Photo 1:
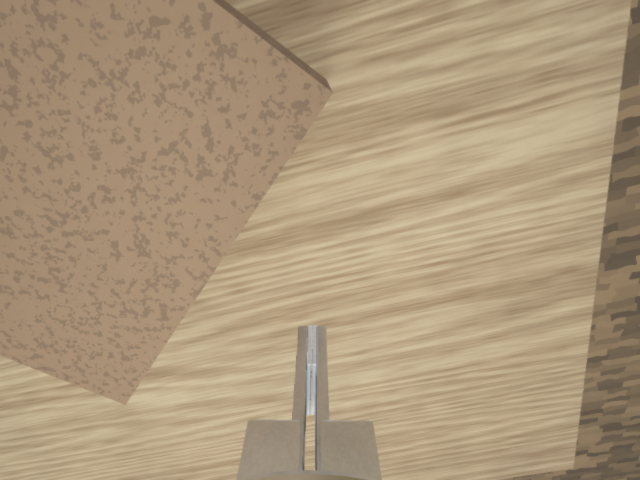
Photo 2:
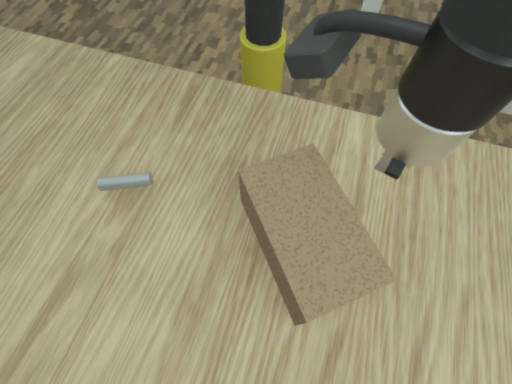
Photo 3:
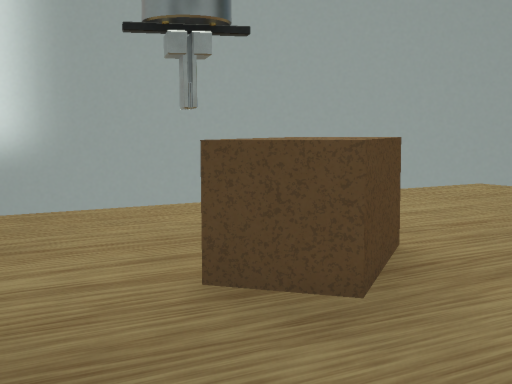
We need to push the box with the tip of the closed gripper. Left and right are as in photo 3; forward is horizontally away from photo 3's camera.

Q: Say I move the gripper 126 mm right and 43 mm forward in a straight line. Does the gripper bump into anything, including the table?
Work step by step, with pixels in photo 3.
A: Path of the gripper's tip: (188, 108) to (348, 109)
Height above the table: 112 mm to 112 mm
Nothing is in the way.
Answer: No
